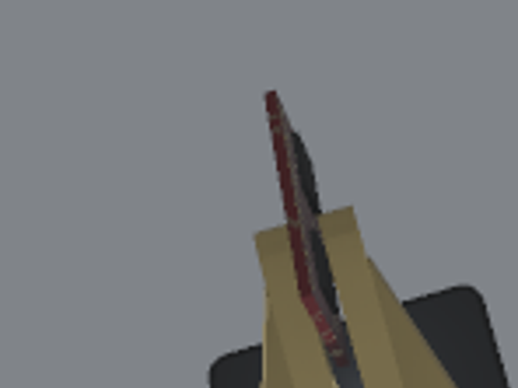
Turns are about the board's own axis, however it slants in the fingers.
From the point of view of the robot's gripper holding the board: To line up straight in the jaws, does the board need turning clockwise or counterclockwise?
Clockwise
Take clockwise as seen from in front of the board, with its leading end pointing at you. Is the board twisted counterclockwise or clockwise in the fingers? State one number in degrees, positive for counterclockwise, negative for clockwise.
-4
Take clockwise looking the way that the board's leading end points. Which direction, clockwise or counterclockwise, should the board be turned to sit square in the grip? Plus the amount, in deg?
Clockwise, 4°
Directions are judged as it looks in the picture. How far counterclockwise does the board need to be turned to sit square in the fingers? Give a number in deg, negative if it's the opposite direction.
4
